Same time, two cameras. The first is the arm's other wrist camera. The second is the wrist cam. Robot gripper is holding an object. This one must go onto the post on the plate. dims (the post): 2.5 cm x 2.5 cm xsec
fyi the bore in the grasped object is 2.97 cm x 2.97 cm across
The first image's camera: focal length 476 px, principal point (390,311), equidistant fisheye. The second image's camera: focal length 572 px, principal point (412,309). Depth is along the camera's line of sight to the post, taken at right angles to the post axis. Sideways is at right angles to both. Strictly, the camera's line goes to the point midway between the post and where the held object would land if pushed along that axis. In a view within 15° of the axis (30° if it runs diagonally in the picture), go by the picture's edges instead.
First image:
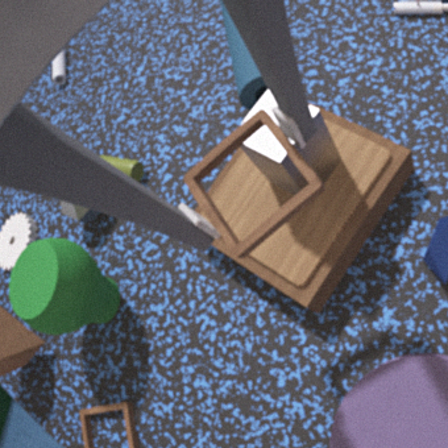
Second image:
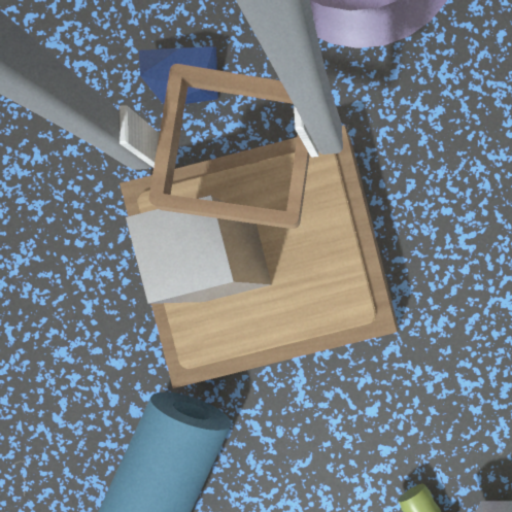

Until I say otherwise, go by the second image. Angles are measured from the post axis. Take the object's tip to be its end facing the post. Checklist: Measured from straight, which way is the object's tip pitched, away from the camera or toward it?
The tip is pitched 4.3° away from the camera.
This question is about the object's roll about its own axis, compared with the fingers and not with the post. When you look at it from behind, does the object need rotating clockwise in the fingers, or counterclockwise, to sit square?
counterclockwise
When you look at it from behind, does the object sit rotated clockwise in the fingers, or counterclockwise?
clockwise
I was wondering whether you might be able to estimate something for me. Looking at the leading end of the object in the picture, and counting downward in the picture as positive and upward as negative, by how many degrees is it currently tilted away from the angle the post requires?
+7.9°
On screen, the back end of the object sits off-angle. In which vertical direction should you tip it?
Down
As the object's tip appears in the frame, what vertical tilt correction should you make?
Tip tilted up
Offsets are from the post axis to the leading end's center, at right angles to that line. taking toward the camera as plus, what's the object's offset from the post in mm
+10.0 mm
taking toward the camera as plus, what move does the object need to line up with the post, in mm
-10.0 mm
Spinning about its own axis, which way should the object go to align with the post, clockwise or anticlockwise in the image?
It should go anticlockwise.
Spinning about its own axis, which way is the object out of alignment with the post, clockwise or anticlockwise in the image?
It's out clockwise.
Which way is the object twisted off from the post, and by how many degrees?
Clockwise, 21.3°
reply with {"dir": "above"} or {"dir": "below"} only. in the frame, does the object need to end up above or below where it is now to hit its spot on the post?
{"dir": "below"}
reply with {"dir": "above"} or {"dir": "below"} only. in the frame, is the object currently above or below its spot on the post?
{"dir": "above"}
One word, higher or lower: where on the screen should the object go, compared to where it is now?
lower
